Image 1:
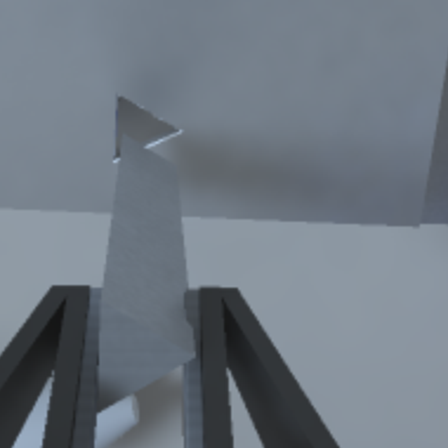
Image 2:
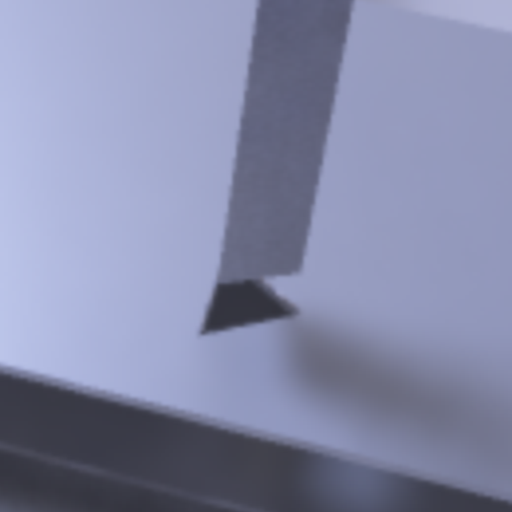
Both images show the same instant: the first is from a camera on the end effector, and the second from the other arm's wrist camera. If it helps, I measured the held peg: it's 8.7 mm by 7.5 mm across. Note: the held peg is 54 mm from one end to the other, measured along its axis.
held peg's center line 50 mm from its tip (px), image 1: (132, 331)
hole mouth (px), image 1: (137, 129)
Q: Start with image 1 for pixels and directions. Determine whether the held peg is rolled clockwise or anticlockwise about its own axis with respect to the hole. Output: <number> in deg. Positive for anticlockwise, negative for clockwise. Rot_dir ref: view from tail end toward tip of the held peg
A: 2.0
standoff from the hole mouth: 7.9 mm
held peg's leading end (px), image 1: (139, 165)
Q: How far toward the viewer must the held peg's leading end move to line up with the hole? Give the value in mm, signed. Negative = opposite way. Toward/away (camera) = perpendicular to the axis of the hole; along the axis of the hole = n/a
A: 0.8
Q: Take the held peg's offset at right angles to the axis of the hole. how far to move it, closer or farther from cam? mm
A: closer, 0.8 mm
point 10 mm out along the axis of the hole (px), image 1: (135, 169)
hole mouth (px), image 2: (242, 298)
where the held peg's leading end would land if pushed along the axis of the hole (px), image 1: (141, 134)
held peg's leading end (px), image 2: (250, 262)
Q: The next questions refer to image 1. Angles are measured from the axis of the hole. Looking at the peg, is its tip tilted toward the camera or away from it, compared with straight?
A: away
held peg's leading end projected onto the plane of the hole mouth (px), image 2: (246, 305)
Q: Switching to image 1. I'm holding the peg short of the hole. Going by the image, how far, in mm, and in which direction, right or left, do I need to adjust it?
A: 0.6 mm, left
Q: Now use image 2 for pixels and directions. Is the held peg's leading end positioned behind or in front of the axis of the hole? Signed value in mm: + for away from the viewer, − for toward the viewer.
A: -0.9
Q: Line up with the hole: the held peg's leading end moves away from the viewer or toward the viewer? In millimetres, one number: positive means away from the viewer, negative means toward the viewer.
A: 0.9
